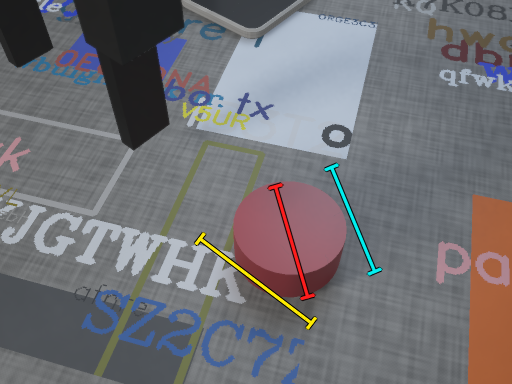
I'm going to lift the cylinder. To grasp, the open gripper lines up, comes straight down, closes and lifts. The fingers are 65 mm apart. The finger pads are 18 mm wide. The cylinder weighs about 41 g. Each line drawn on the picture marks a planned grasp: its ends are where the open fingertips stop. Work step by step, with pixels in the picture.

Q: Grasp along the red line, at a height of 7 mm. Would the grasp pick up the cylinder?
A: Open fingertips: (275, 186) and (307, 296)
Way in: clear.
The fingers overlap it by 14 mm from their tips.
Width at the pads: 51 mm
Once gripped, the pads press on it head-on.
Weight: about 41 g
Center of mass: (288, 237), 2 mm horizontally from the middle of where it's gripped
The pads can hold that.
Answer: Yes
